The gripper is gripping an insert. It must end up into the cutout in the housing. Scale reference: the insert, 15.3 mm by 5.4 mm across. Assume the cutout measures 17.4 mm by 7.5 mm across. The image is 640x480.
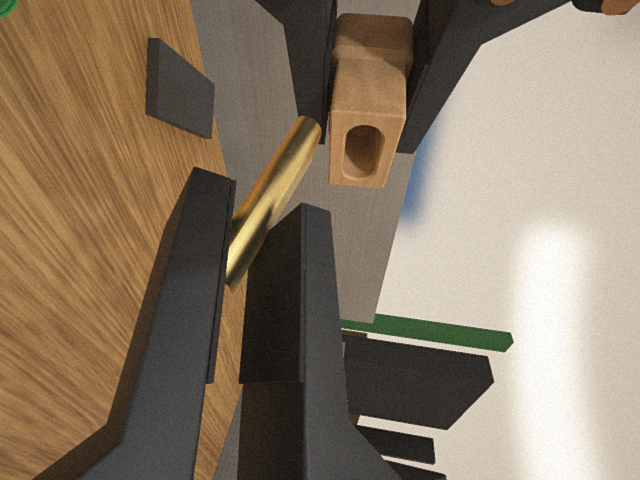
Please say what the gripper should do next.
Tilt the insert's rear end 19° right, pivoting on its leading end. Roll it 14° counterclockwise, as seen from its rear end. Move the insert 12 mm right and 4 mm to the far side. Then guide it straight in.
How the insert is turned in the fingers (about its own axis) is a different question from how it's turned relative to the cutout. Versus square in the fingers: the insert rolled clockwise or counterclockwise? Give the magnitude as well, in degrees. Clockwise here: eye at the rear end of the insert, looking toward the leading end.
23° counterclockwise
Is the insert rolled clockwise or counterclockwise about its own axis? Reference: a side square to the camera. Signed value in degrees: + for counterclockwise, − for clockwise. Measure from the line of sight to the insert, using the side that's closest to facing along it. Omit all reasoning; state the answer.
9
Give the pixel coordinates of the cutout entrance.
[360, 156]
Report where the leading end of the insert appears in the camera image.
[304, 142]
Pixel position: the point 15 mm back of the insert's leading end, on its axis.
[269, 199]
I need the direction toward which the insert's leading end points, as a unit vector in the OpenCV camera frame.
[0.43, -0.83, 0.35]
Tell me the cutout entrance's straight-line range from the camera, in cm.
7.2 cm
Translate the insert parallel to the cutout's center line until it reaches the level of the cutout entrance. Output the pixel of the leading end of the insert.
[305, 137]
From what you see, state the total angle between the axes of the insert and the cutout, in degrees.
19
